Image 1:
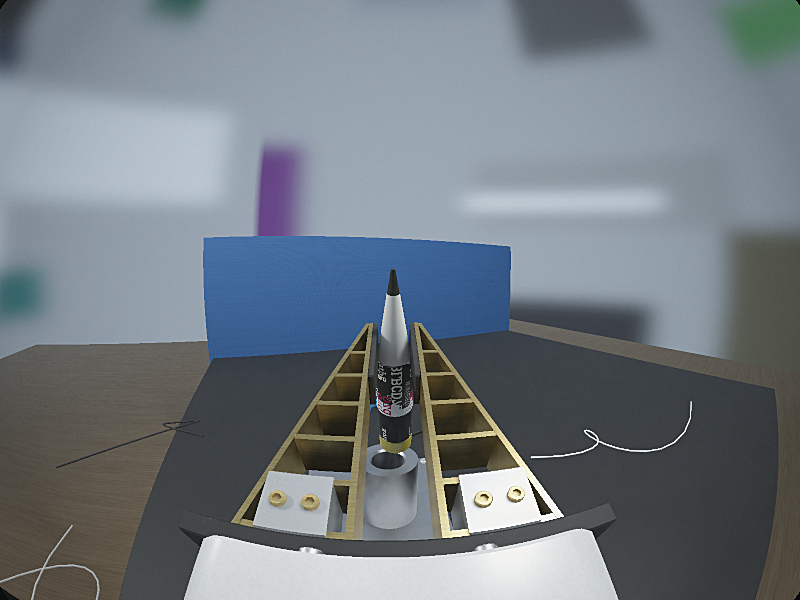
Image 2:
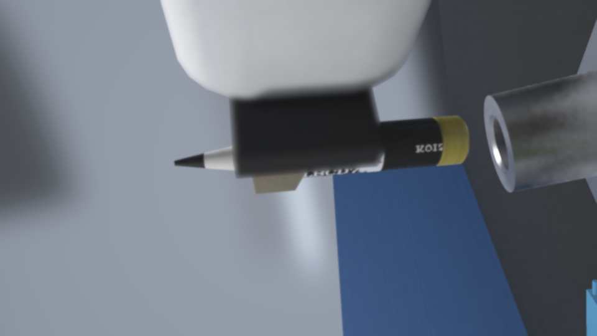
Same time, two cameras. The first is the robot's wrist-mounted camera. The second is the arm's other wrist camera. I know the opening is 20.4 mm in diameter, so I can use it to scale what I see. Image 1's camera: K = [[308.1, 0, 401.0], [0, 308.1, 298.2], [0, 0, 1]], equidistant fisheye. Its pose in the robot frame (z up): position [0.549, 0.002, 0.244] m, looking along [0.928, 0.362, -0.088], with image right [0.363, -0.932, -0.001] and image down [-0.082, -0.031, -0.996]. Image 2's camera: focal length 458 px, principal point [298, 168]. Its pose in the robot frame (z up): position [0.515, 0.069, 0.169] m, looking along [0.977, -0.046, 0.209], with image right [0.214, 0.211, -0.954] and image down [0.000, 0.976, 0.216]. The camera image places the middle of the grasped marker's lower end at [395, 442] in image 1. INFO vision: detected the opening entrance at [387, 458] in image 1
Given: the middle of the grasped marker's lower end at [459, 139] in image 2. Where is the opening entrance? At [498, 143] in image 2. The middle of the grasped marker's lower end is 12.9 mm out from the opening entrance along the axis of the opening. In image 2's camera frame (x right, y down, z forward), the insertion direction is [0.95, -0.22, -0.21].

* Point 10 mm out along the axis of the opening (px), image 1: [387, 445]
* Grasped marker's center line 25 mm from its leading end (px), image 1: [395, 413]
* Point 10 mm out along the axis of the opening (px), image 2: [470, 150]
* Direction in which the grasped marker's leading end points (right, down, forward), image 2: [0.99, -0.08, 0.10]
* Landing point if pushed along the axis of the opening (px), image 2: [494, 131]
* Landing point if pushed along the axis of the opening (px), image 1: [395, 459]
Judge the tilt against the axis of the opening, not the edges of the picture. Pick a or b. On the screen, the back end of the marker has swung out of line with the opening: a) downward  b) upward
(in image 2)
b
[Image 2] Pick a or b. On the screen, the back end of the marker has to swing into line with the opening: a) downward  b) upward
a
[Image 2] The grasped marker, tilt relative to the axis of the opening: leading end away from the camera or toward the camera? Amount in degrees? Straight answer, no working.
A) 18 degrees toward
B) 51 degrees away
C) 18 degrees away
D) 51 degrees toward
C
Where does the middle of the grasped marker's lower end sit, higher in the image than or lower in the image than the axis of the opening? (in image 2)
Higher
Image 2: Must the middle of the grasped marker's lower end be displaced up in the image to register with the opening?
No
